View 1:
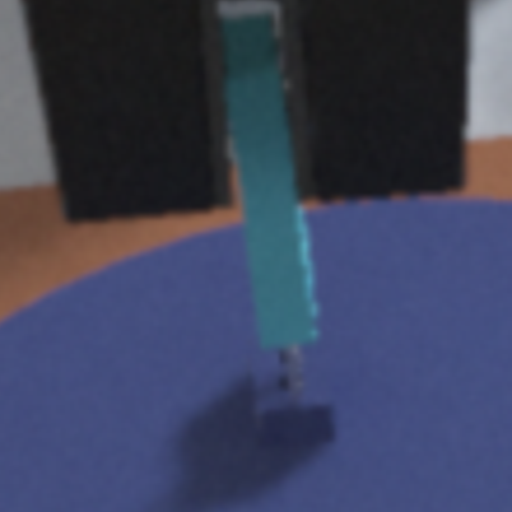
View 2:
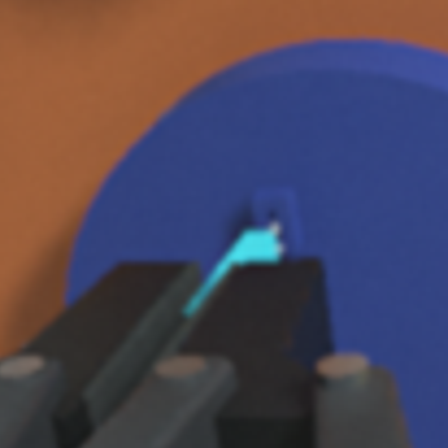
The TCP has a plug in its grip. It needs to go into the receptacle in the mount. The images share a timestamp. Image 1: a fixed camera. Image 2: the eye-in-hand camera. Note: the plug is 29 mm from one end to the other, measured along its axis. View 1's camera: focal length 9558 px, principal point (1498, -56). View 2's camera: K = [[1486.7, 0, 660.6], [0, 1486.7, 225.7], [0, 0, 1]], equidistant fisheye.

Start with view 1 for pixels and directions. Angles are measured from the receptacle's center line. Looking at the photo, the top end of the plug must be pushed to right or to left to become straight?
right

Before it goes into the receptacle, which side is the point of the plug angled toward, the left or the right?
It's angled toward the right.

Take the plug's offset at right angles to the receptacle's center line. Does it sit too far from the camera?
No.

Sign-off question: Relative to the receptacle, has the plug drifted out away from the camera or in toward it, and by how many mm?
In toward the camera, 1.5 mm
